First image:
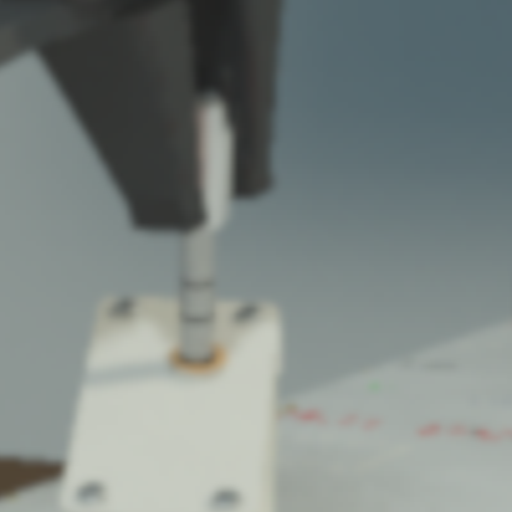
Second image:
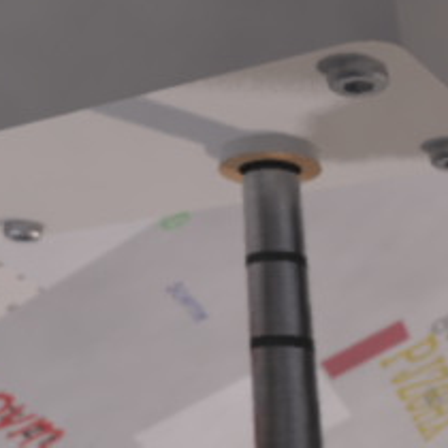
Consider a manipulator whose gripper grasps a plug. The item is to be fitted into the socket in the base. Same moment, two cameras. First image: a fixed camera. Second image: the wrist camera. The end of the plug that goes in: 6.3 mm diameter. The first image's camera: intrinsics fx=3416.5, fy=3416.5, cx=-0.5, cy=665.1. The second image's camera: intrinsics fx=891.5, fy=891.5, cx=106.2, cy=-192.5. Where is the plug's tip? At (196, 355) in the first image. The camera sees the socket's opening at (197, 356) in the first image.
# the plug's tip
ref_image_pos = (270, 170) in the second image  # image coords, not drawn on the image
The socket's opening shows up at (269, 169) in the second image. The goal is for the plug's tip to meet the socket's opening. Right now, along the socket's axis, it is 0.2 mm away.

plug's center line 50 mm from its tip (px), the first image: (200, 117)
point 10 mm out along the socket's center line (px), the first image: (198, 311)
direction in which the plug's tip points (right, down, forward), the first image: [0.02, 0.79, 0.61]
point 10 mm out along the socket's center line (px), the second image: (276, 267)
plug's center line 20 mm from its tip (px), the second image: (284, 382)
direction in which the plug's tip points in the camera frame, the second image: [0.05, -0.77, 0.64]
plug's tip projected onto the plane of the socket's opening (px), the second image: (270, 168)
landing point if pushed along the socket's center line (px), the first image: (196, 356)
